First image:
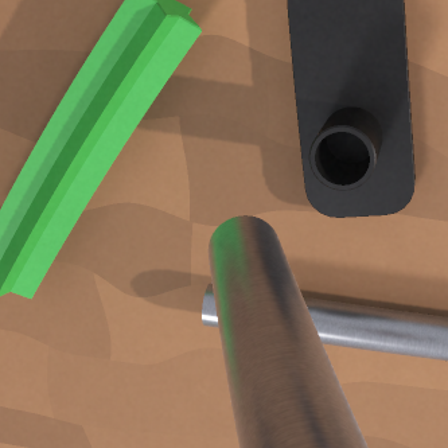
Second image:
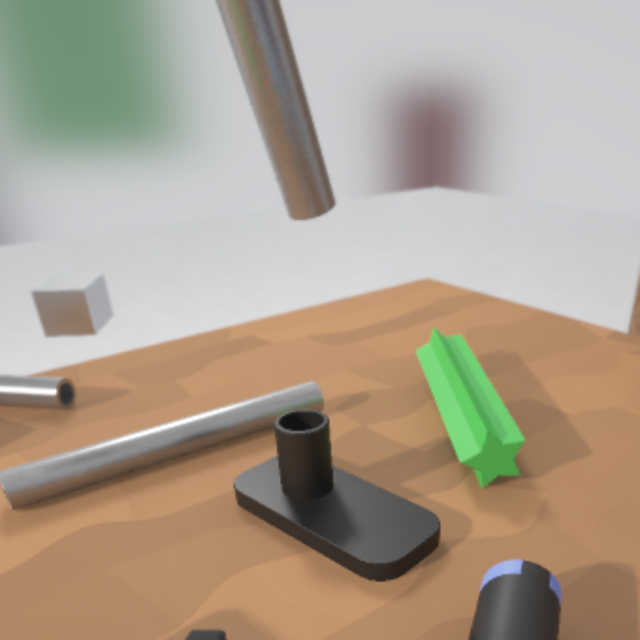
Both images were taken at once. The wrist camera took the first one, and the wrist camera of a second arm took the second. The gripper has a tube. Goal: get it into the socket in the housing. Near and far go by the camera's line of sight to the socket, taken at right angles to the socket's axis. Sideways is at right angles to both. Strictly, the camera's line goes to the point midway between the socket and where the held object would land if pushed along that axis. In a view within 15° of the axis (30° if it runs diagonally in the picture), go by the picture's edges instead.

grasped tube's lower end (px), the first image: (244, 250)
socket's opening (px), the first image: (342, 158)
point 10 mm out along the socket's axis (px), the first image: (336, 170)
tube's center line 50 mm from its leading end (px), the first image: (287, 401)
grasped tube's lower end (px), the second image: (312, 208)
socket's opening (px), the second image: (301, 420)
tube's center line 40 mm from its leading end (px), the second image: (251, 12)
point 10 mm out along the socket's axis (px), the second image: (298, 387)
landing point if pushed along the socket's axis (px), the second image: (326, 407)
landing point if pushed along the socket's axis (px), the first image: (298, 164)
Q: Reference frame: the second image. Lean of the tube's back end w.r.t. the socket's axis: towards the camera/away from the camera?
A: towards
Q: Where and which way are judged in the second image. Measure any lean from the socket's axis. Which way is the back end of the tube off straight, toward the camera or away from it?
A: Toward the camera, by 13°.
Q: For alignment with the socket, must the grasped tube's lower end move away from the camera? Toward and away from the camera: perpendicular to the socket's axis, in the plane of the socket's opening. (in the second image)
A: no
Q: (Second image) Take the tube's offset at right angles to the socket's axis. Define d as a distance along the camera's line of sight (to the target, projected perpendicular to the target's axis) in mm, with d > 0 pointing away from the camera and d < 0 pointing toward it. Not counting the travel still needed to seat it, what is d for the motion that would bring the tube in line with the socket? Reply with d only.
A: -7.3
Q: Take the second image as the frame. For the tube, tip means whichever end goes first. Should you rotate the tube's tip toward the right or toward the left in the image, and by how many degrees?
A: Toward the left, 14°
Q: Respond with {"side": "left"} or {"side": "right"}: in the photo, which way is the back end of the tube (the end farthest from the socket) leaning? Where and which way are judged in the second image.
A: {"side": "left"}
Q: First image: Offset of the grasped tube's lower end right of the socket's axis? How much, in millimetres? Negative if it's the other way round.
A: -8.2
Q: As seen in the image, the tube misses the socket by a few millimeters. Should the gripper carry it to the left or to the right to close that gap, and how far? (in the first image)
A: To the right, 8.2 mm
